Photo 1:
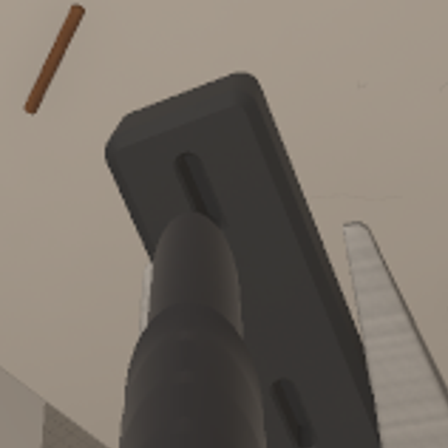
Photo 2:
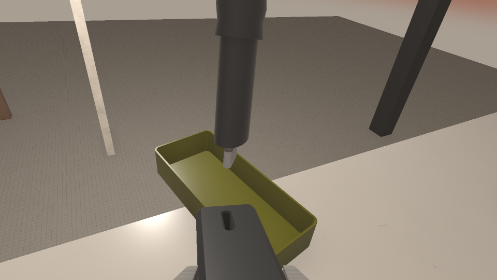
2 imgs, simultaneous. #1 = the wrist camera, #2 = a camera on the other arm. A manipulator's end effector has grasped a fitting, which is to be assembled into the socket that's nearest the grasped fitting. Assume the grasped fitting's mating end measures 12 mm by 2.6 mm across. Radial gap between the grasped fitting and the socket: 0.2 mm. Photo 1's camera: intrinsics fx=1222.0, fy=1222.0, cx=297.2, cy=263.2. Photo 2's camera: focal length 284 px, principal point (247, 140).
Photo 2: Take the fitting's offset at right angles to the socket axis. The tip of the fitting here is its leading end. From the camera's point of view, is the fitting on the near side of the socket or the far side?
The near side.
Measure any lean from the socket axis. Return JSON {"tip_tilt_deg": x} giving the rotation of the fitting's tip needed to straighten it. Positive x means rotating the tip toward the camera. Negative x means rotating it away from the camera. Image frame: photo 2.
{"tip_tilt_deg": 4}
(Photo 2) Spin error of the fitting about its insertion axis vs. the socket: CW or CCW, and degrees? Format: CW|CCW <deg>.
CW 19
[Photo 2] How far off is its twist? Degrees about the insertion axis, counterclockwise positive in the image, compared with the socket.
-19
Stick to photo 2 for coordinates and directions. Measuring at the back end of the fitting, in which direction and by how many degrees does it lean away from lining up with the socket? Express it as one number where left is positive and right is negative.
-3°
